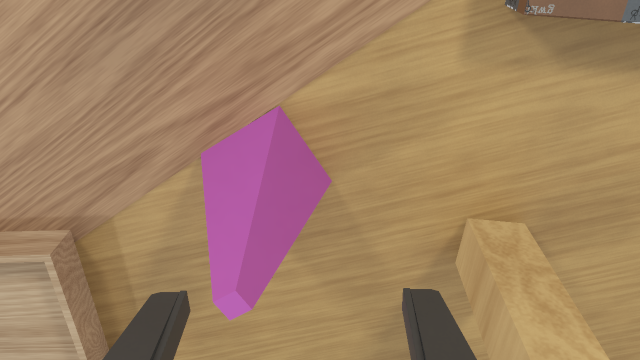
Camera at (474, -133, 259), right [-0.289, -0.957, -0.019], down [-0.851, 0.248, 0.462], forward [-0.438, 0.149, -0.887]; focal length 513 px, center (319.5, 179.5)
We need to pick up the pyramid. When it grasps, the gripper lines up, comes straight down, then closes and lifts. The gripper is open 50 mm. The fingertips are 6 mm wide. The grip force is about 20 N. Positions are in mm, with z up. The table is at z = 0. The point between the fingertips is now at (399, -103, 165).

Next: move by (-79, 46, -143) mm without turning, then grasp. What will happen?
The fingers miss it, and close on air.
